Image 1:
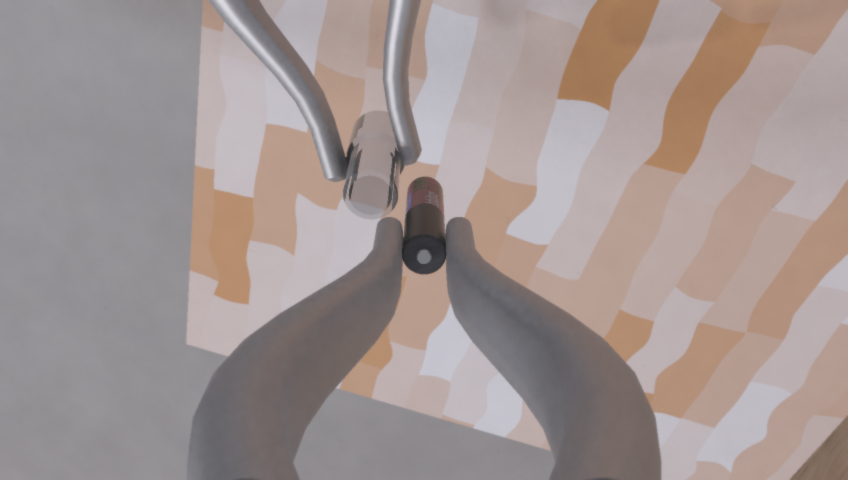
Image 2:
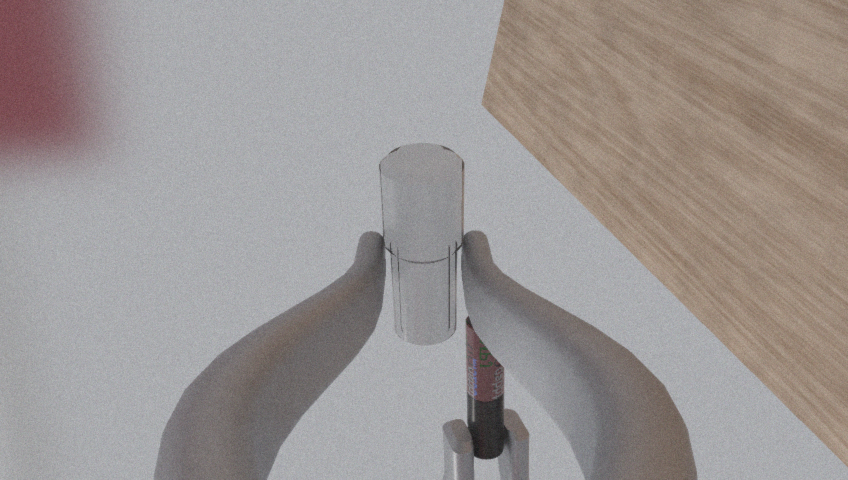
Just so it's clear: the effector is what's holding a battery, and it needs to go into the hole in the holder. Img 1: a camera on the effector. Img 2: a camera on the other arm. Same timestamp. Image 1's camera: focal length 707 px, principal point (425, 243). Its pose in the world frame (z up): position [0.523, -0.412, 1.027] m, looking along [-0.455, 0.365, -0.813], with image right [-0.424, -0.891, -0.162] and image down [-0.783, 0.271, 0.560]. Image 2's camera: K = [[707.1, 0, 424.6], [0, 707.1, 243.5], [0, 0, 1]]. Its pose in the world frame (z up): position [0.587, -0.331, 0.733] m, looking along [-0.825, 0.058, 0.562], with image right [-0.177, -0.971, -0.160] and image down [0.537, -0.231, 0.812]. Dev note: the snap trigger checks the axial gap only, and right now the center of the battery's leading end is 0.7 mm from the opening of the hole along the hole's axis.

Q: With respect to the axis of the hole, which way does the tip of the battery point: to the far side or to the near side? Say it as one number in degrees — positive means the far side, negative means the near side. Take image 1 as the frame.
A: 7
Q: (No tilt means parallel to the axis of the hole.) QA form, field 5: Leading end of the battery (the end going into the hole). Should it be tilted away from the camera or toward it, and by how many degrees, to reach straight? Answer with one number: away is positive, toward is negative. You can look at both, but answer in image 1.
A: -7°
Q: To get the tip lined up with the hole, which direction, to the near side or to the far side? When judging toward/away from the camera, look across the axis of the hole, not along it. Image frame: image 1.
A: far side
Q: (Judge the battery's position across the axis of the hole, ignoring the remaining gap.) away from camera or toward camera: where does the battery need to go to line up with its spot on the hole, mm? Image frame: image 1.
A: away from camera, 2.4 mm
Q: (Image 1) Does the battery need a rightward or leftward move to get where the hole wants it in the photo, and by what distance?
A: Leftward, 15.9 mm
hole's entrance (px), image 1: (370, 195)
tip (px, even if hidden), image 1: (425, 193)
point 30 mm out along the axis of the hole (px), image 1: (362, 247)
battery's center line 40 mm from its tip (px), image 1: (424, 248)
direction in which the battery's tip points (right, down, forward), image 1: [0.01, -0.40, 0.92]
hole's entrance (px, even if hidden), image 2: (425, 325)
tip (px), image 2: (485, 319)
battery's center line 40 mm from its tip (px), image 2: (485, 437)
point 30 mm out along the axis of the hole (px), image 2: (427, 408)
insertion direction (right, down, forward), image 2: [-0.02, -0.84, -0.54]
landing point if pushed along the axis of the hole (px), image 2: (485, 317)
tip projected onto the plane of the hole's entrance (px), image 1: (425, 192)
